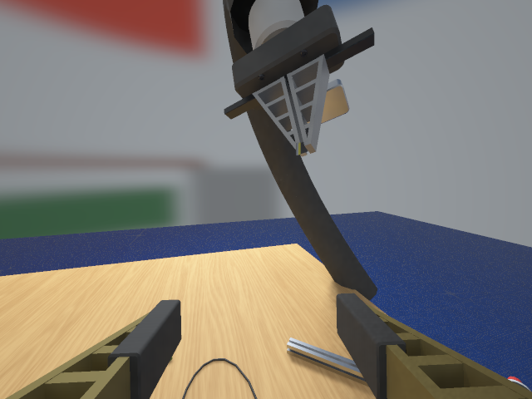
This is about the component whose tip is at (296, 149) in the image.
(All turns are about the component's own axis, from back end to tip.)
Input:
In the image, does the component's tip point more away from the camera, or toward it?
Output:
toward
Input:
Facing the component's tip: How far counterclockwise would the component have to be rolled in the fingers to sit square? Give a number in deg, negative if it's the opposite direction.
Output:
20
